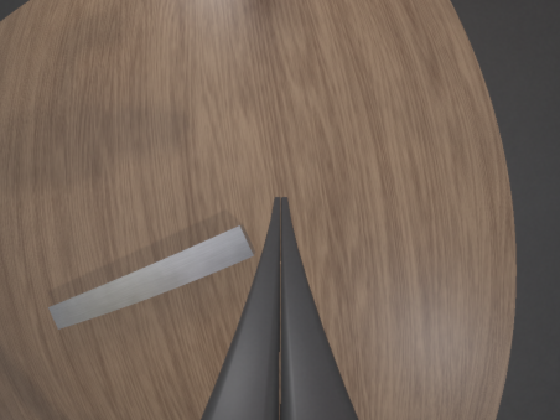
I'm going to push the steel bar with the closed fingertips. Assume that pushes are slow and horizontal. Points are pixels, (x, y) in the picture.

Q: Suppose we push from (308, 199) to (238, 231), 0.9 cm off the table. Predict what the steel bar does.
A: It slides along with almost no turn.
